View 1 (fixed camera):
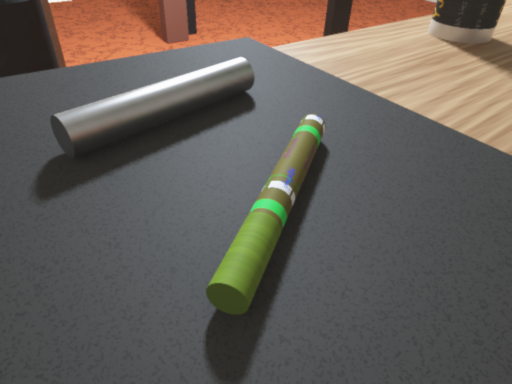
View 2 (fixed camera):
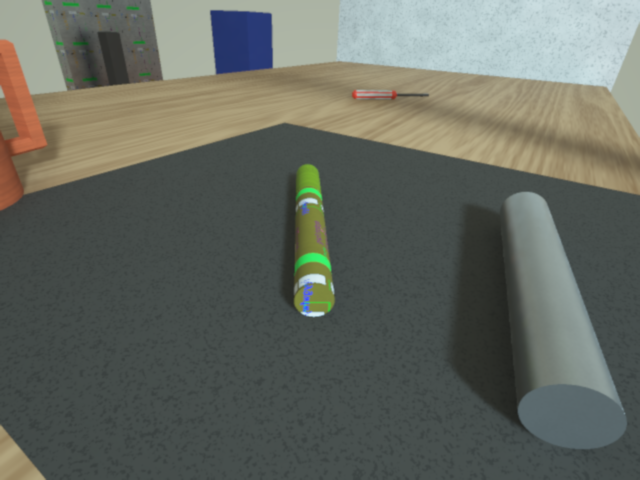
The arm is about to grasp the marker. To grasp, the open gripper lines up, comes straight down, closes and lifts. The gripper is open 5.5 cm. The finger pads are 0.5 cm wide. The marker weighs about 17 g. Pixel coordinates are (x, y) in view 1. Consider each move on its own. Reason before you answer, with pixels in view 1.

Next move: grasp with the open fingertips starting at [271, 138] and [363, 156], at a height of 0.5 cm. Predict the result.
Way in: clear.
The fingers overlap it by 1.1 cm from their tips.
Width at the pads: 1.5 cm
Once gripped, the pads press on it about 5° from head-on.
Weight: about 17 g
Center of mass: [282, 188], 5.0 cm horizontally from the middle of where it's gripped
The pads can hold that.
Answer: It's held firmly, and lifts cleanly.

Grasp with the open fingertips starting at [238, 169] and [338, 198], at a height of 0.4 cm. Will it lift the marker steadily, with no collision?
Way in: clear.
The fingers overlap it by 1.2 cm from their tips.
Width at the pads: 1.6 cm
Once gripped, the pads press on it about 5° from head-on.
Weight: about 17 g
Center of mass: [282, 188], 1.0 cm horizontally from the middle of where it's gripped
The pads can hold that.
Answer: Yes.

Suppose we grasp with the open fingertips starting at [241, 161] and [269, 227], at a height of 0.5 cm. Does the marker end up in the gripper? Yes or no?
Way in: a finger hits the marker at [266, 209].
Answer: No

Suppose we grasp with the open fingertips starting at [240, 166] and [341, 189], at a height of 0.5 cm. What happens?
Way in: clear.
The fingers overlap it by 1.1 cm from their tips.
Width at the pads: 1.5 cm
Once gripped, the pads press on it head-on.
Weight: about 17 g
Center of mass: [282, 188], 1.5 cm horizontally from the middle of where it's gripped
The pads can hold that.
Answer: It's held firmly, and lifts cleanly.

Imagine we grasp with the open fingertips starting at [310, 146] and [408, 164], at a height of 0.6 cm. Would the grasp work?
Way in: a finger hits the marker at [308, 127].
Answer: No.
